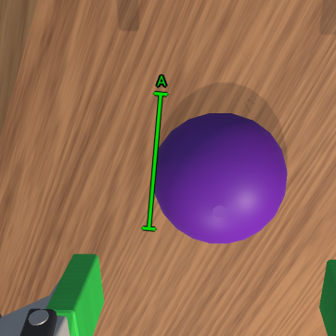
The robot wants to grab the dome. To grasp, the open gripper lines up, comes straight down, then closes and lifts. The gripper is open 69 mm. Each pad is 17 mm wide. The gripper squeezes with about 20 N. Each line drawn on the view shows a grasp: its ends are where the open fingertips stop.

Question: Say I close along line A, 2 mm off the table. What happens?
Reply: A finger catches its edge, and pushes it aside.
